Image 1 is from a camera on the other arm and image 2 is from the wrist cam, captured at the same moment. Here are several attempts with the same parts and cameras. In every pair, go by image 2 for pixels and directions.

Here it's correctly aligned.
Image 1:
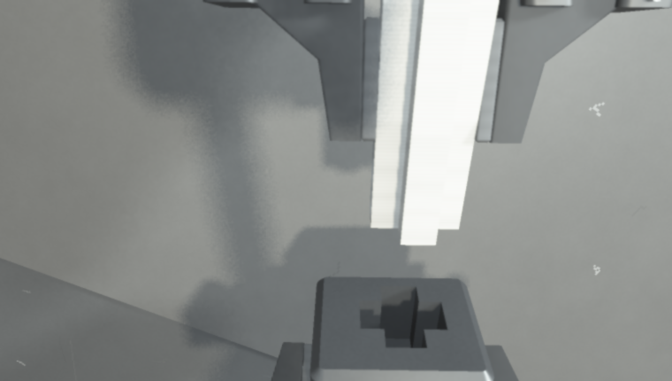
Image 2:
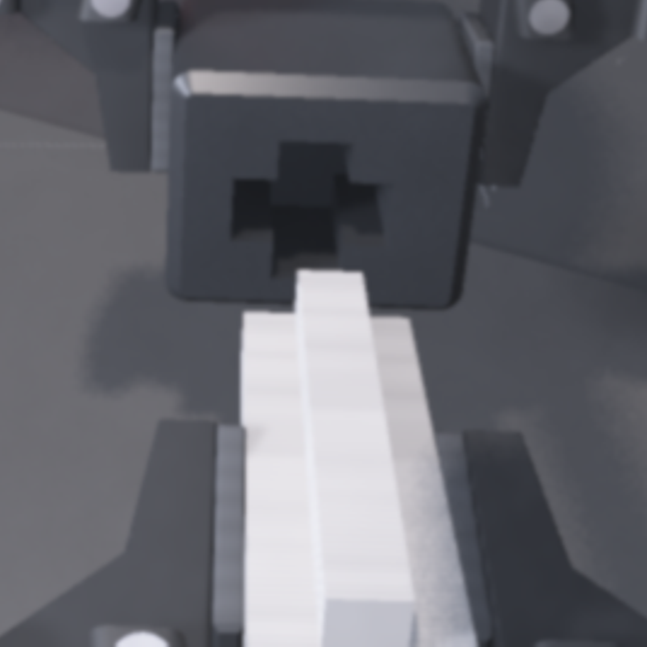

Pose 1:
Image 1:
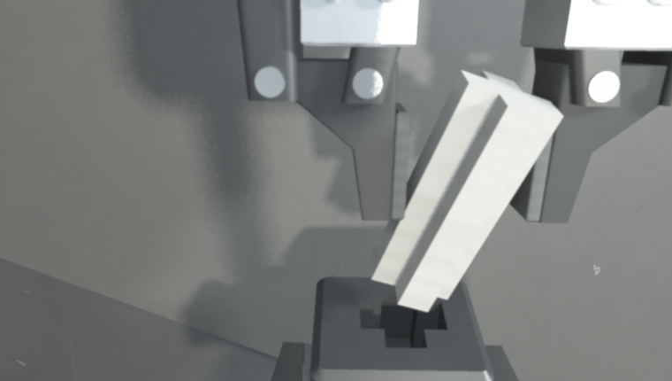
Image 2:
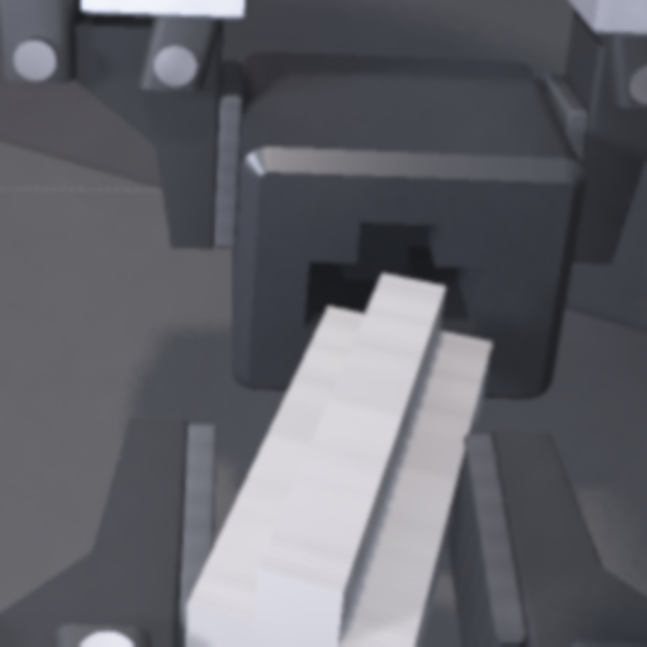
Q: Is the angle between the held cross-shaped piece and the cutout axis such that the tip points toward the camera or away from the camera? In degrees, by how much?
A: away, 5 deg
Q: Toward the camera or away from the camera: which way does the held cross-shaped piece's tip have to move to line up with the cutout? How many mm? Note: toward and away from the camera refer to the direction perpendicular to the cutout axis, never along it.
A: away, 2 mm

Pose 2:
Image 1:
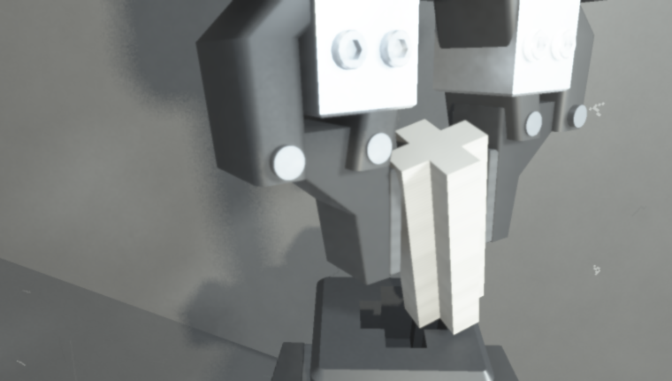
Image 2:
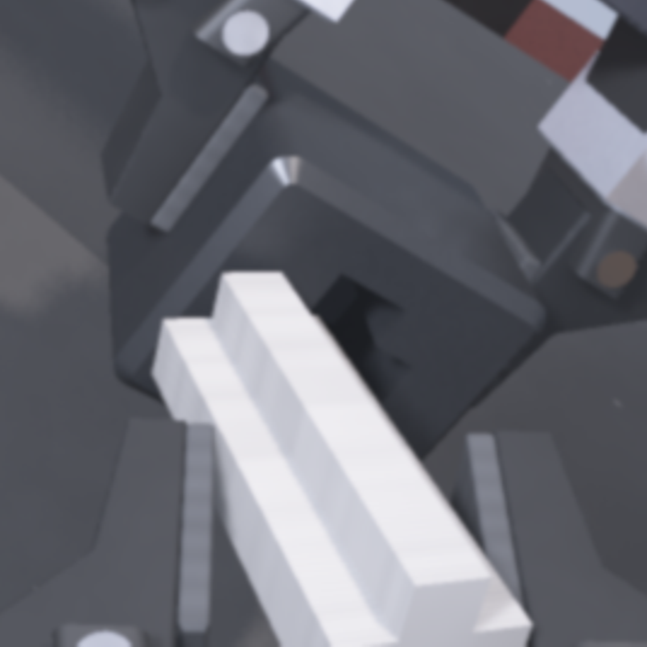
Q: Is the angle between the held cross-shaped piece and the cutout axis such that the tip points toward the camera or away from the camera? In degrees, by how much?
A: toward, 3 deg
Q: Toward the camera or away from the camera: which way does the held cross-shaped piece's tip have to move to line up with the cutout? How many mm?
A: away, 5 mm
